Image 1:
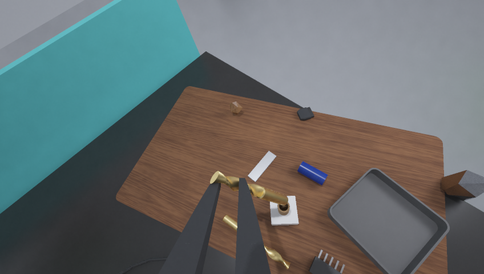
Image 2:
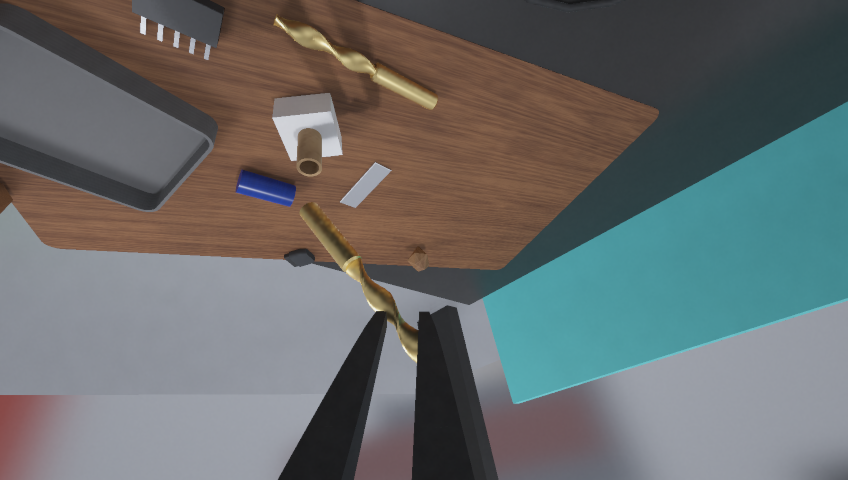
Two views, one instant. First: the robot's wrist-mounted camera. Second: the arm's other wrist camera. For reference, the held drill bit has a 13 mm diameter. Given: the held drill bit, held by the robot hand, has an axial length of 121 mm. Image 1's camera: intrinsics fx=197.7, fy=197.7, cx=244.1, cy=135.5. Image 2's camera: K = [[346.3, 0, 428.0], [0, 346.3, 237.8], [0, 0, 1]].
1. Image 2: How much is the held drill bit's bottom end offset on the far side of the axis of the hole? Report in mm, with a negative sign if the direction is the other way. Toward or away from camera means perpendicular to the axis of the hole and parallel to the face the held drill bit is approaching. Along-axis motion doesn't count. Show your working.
Leading end at (308, 208), hole at (309, 167)
Gap along the axis ≈ 37.5 mm
Pushed straight in, it lands at (308, 168)
Its miss has a component of 1.1 px away from the camera
Scale that way ≈ 1.04 px/mm
Offset = 1.1 / 1.04 = 1.1 mm
Answer: 1.1
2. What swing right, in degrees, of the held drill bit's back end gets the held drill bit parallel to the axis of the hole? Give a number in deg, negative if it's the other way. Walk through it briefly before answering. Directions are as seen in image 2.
Leading end at (308, 208)
50 mm back along its center line: (349, 260)
If it were straight, that would be at (306, 275)
The difference has a component of 41.9 px right
At about 1.79 px/mm, that's 41.9 / 1.79 = 23.4 mm
Its back end leans asin(23.4 / 50) = 28° that way, so its leading end points left
Answer: -28
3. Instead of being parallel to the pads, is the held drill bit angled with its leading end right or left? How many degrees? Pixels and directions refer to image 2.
Left, 40°
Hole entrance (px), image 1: (283, 206)
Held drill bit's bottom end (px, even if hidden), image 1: (284, 200)
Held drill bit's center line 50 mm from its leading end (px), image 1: (261, 192)
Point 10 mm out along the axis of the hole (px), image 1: (283, 204)
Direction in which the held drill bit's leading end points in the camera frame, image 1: [0.63, 0.38, 0.68]
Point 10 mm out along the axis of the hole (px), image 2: (309, 177)
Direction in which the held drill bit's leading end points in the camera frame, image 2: [-0.63, -0.64, 0.43]
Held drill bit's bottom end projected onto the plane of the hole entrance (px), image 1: (284, 205)
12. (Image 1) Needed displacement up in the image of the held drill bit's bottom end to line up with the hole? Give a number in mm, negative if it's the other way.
-0.9
